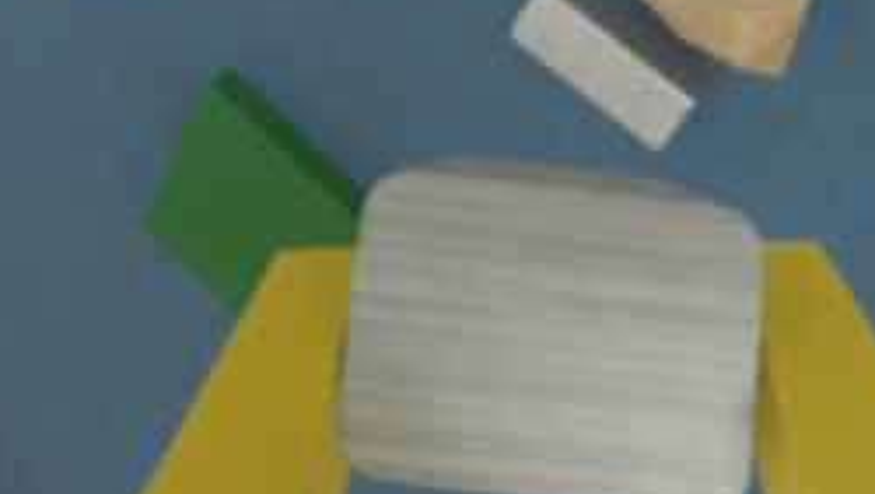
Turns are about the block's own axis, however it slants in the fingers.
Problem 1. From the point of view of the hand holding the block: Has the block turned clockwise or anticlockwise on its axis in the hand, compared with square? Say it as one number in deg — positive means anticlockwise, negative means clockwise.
-7
